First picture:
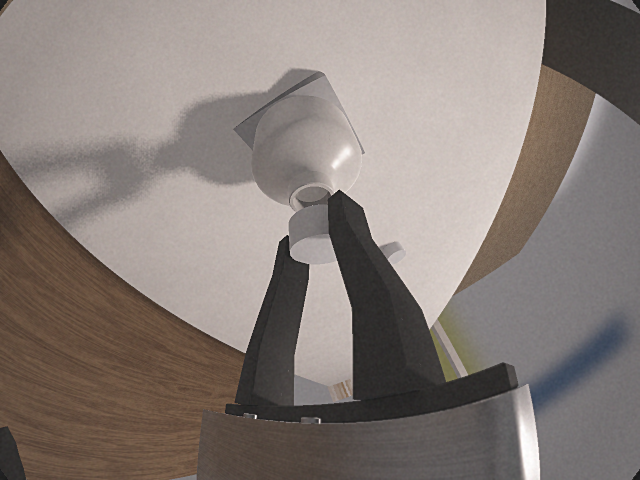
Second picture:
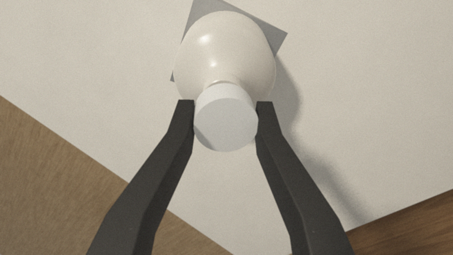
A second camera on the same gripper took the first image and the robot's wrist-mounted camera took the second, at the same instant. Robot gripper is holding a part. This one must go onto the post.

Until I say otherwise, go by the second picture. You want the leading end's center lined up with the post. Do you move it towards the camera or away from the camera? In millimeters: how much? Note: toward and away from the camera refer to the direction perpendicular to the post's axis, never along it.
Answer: 2.3 mm away
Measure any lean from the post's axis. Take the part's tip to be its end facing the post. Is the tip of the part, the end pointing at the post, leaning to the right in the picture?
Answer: No
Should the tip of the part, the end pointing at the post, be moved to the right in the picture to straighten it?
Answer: Yes
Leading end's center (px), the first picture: (318, 222)
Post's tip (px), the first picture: (312, 200)
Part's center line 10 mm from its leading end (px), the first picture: (320, 239)
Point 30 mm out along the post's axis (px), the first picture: (319, 243)
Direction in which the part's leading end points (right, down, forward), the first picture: [-0.11, -0.86, 0.49]
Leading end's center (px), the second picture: (223, 110)
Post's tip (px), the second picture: (223, 99)
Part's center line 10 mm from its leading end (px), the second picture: (225, 119)
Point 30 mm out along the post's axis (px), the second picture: (222, 129)
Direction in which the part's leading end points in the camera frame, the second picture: [-0.09, -0.55, 0.83]
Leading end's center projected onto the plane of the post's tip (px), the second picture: (224, 96)
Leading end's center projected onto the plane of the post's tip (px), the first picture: (315, 202)
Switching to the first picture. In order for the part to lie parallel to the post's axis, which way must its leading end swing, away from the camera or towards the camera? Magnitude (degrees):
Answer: 5.8 deg away
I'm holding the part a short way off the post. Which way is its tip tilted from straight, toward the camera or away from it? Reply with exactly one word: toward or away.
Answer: toward
